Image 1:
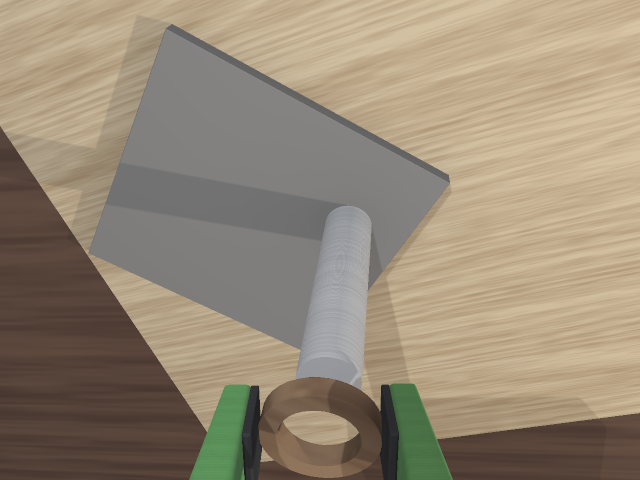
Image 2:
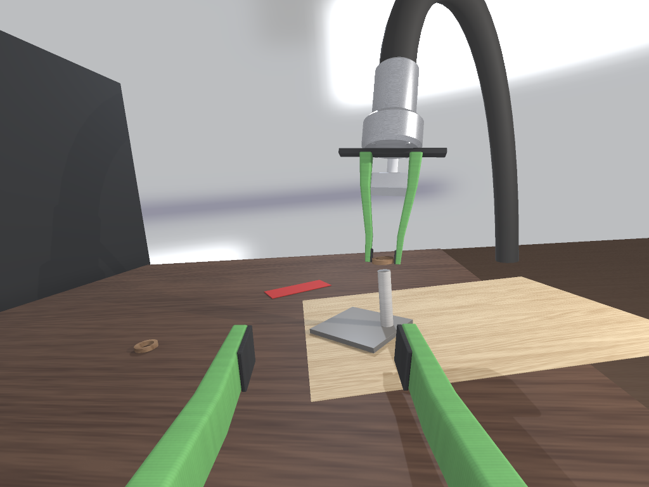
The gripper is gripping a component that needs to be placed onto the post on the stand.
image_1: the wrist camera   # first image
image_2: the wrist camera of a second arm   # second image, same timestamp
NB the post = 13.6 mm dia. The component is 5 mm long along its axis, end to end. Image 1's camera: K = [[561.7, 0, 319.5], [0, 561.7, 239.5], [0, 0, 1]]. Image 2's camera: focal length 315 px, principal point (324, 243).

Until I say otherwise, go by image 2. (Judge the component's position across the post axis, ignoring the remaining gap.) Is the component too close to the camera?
Yes.

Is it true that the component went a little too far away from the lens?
No
